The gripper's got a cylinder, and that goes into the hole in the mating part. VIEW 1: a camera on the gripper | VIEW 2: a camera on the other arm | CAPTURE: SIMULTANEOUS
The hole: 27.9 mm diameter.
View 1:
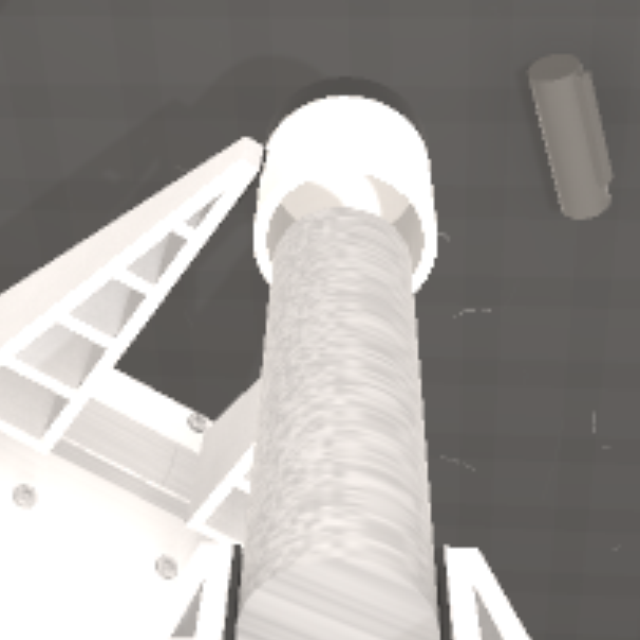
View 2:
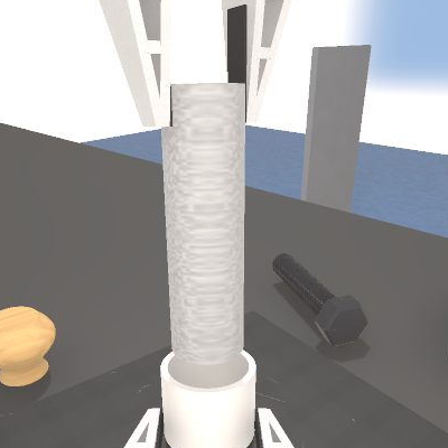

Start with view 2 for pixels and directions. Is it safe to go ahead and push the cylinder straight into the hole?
Yes. It's lined up and straight, so push it straight in.
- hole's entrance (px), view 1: (345, 241)
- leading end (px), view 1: (342, 268)
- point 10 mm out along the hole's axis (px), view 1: (345, 272)
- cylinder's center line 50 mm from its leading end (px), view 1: (339, 460)
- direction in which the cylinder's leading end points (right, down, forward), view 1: [0.02, -0.45, 0.89]
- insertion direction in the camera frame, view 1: [0.02, -0.45, 0.89]
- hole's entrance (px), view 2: (208, 365)
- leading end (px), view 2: (207, 346)
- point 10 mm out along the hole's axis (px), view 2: (207, 339)
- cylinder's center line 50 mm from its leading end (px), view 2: (204, 198)
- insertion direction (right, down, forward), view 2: [0.01, 0.94, 0.33]
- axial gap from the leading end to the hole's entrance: 7.7 mm
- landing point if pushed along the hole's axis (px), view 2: (208, 366)
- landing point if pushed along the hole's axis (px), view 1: (342, 244)

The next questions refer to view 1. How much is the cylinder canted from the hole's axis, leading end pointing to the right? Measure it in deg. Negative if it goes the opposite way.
0
